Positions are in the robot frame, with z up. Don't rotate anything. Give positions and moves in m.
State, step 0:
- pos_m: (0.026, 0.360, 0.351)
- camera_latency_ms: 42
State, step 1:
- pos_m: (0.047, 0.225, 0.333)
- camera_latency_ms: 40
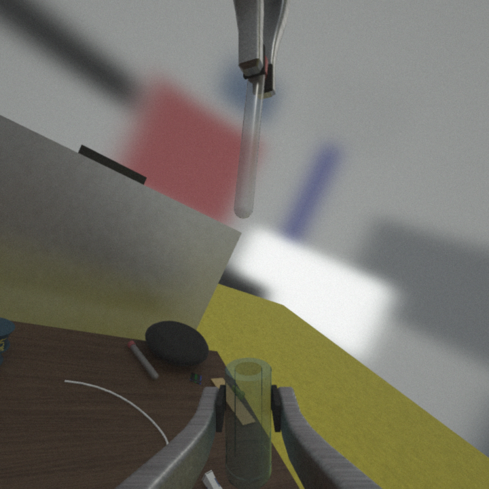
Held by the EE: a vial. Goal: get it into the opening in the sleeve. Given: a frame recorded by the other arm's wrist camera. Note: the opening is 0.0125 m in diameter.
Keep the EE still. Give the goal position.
(0.047, 0.225, 0.333)

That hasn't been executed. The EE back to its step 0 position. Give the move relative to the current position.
(-0.021, 0.135, 0.018)

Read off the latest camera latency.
40 ms
